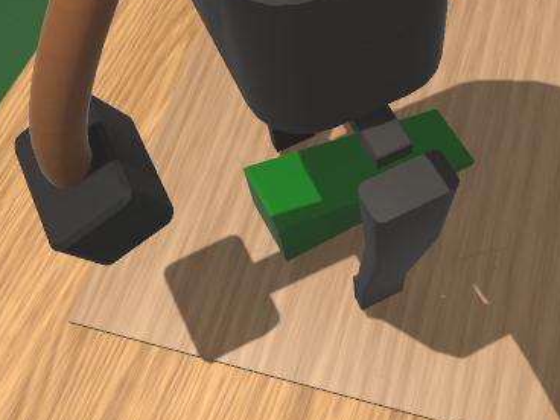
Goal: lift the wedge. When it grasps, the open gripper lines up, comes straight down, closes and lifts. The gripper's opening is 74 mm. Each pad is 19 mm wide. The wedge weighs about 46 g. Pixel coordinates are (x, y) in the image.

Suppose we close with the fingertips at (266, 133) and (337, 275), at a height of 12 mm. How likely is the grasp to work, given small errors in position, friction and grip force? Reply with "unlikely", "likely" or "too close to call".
likely
